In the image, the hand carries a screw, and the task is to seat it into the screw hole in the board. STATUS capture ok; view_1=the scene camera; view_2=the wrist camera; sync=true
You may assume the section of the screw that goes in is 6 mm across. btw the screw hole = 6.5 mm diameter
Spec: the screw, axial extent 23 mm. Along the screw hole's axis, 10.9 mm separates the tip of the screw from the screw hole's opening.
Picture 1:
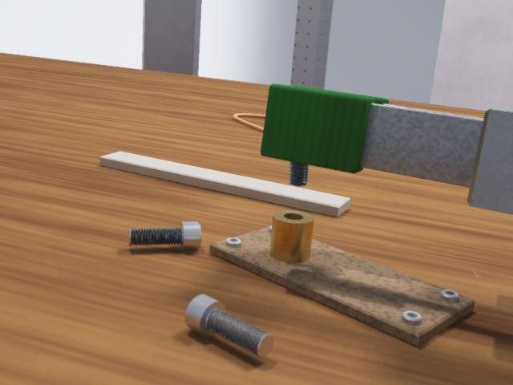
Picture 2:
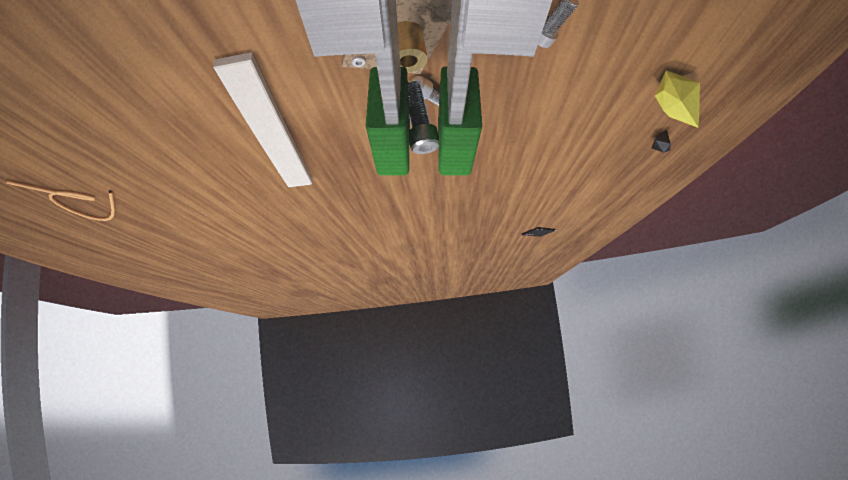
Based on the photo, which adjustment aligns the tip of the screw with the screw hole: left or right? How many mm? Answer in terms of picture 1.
left, 0.5 mm
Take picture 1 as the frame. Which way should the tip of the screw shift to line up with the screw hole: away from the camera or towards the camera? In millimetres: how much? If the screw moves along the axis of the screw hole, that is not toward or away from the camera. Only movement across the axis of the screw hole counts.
away, 0.2 mm
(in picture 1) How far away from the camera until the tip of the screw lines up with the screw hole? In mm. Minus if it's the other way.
0.2
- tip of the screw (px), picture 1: (298, 183)
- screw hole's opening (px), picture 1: (293, 216)
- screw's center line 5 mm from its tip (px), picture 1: (298, 168)
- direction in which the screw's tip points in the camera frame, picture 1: [0.00, 0.94, 0.34]
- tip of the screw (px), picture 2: (411, 85)
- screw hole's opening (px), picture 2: (408, 61)
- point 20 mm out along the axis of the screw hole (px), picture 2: (414, 109)
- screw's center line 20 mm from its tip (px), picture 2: (423, 138)
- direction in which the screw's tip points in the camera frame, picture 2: [-0.20, -0.96, 0.21]
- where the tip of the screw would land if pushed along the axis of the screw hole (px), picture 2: (408, 60)
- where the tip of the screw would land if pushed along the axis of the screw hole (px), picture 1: (295, 216)
